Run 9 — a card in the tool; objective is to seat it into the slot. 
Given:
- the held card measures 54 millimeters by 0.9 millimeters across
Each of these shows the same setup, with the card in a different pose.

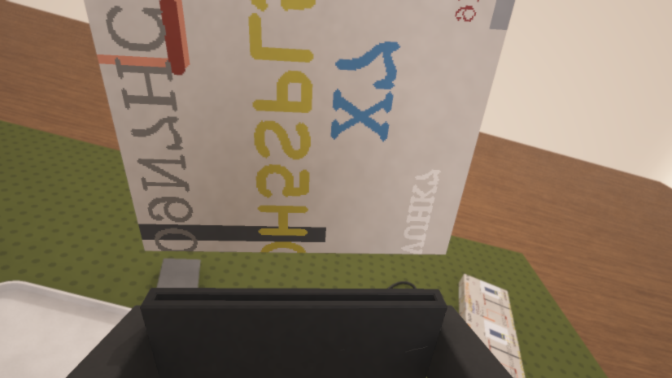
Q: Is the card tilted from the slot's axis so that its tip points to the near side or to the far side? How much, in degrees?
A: 0 degrees
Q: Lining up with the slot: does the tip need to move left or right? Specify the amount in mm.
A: 0 mm
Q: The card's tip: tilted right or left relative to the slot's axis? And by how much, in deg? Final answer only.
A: 0 degrees
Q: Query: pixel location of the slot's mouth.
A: (299, 296)
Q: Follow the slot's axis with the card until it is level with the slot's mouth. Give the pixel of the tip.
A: (299, 296)

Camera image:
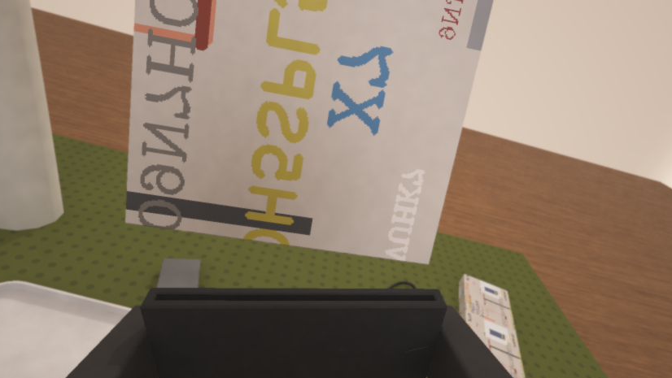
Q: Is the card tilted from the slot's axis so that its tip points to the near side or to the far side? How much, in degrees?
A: 16 degrees to the near side
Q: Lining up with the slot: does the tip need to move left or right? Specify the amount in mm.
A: 3 mm right
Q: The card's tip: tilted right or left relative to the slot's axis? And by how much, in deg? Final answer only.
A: 8 degrees left
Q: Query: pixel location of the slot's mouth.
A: (299, 296)
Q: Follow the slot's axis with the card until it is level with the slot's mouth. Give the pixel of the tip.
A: (284, 295)

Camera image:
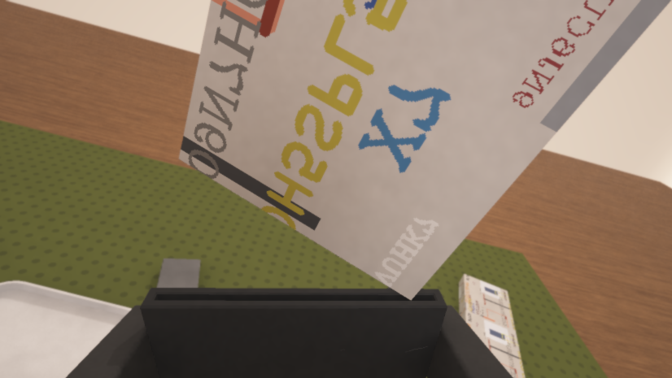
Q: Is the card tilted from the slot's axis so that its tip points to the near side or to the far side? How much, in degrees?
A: 8 degrees to the far side
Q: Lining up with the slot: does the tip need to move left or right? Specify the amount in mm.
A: 2 mm right
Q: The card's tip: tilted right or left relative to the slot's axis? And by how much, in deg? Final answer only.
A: 19 degrees left
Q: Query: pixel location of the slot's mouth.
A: (299, 296)
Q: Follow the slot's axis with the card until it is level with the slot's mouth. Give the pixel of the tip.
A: (291, 272)

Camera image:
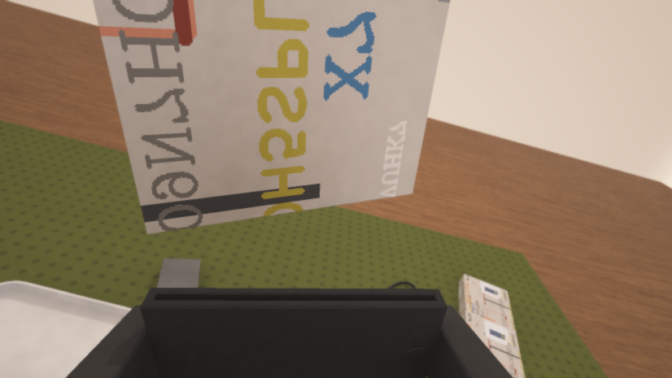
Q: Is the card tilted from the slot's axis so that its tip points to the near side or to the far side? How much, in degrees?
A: 0 degrees
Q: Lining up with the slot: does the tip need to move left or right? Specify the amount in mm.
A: 1 mm right
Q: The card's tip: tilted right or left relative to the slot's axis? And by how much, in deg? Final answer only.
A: 0 degrees
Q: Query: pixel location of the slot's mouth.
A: (299, 296)
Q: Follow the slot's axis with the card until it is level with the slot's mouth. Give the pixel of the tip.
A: (296, 266)

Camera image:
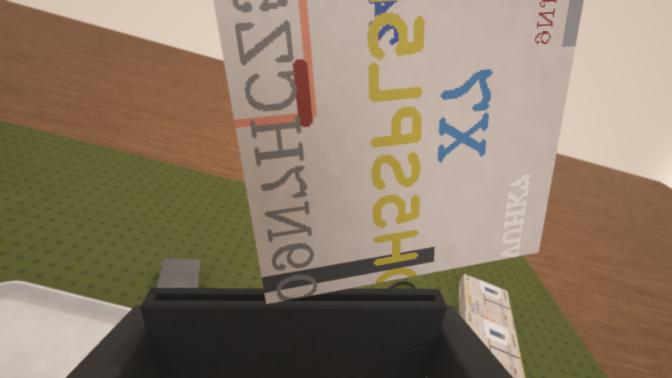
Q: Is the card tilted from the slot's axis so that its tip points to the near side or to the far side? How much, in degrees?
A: 6 degrees to the near side
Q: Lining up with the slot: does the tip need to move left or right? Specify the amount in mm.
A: 21 mm left
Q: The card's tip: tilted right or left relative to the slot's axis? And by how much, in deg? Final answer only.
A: 8 degrees right
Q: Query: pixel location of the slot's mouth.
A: (299, 296)
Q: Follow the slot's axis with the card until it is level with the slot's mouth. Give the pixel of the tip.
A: (404, 302)

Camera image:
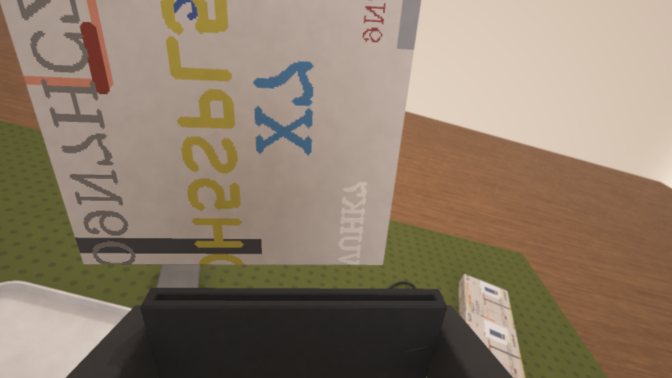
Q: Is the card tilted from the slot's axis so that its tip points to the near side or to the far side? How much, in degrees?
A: 3 degrees to the near side
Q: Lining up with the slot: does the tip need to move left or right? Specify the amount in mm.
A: 11 mm right
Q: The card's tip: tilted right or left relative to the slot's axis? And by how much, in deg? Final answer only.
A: 0 degrees
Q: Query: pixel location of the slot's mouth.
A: (299, 296)
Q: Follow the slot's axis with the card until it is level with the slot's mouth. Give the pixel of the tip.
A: (241, 293)

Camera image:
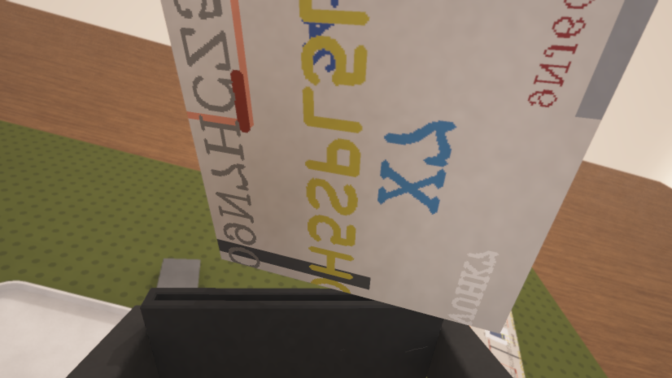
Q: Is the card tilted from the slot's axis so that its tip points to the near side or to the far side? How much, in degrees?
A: 6 degrees to the far side
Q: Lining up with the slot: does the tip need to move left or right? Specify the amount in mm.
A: 9 mm left
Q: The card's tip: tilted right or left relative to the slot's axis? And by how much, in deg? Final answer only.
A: 3 degrees right
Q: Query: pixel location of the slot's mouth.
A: (299, 296)
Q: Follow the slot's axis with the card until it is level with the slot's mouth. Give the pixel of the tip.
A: (345, 304)

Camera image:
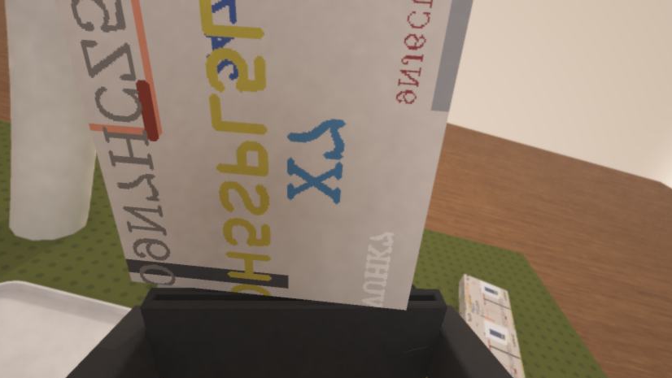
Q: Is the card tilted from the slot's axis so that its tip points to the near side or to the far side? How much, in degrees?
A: 1 degree to the near side
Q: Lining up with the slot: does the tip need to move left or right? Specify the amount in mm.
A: 6 mm right
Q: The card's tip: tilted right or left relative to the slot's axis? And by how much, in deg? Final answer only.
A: 0 degrees
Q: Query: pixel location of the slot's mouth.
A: (299, 296)
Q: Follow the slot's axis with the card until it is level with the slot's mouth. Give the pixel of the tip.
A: (266, 295)
